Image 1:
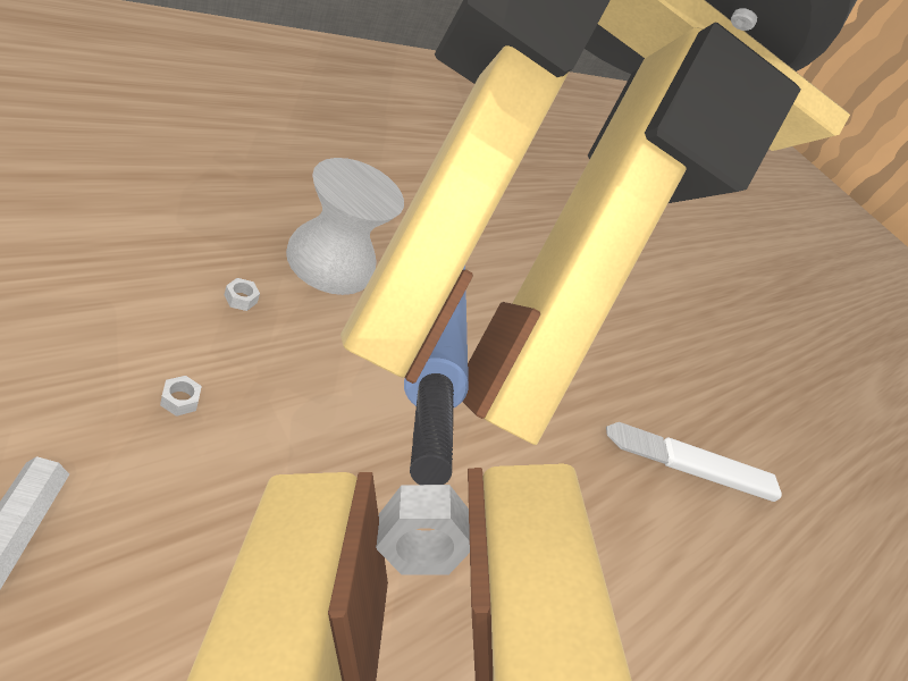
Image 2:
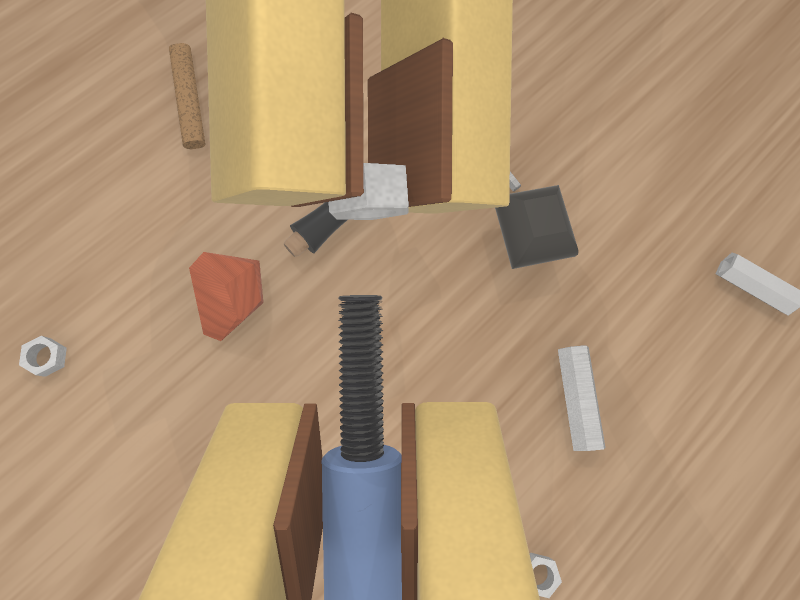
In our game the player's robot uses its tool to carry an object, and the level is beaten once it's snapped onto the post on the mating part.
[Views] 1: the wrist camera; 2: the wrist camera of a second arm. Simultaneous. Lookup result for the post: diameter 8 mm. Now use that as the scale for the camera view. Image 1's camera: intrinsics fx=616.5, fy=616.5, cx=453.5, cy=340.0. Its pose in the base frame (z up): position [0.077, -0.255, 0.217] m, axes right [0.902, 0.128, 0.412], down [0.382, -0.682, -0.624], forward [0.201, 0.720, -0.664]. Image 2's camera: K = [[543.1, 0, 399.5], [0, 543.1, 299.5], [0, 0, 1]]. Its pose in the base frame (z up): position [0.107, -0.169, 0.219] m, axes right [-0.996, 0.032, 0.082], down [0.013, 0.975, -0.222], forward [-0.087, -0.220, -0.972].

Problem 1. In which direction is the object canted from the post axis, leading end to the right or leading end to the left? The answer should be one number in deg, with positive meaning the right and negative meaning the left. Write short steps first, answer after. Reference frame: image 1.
Leading end at [425, 512]
10 mm back along its center line: [424, 565]
If it were straight, that would be at [422, 562]
The difference has a component of 2.4 px to the right
At about 6.91 px/mm, that's 2.4 / 6.91 = 0.3 mm
Its tail end leans asin(0.3 / 10) = 2° that way, so its leading end points to the left
Answer: -2

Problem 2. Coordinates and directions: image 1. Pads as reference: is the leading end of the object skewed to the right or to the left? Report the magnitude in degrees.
Left, 1°

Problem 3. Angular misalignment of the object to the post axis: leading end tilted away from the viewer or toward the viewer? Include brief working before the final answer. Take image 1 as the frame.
If it were straight, the object would be seen about 44° from end-on
It's seen about 49° from end-on
Its tail end leans 49 - 44 = 5° away from the viewer, so its leading end points toward the viewer
Answer: Toward

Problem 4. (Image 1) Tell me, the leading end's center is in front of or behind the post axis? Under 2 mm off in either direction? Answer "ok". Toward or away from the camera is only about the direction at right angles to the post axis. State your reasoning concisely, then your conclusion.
Image 1: leading end at [425, 512], post at [430, 472]
Image 2: leading end at [370, 214], post at [360, 296]
Let g be the gap along the axis, d the offset away from image 1's camera, and s the offset to the right in image 1
s ≈ -0.4 mm
In image 1 it looks 6.2 mm out along the axis: 0.65 g + 0.76 d = 6.2
In image 2 it looks 13.7 mm out along the axis: 1.0 g + 0.05 d - 0.02 s = 13.7
Solving: g = 13.9 mm, d = -3.7 mm
Answer: In front

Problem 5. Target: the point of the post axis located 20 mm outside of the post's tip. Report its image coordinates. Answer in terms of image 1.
[425, 559]

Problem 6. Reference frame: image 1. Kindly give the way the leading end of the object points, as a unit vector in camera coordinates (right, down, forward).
[-0.02, -0.55, 0.84]

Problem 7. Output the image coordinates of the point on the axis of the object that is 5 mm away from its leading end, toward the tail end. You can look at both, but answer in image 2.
[368, 184]

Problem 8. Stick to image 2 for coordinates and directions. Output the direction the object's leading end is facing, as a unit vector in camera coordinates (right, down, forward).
[0.07, 1.00, 0.01]

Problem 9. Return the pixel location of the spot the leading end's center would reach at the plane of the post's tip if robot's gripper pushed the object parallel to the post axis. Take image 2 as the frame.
[371, 297]

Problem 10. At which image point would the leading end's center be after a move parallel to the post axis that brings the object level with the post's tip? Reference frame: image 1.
[429, 455]
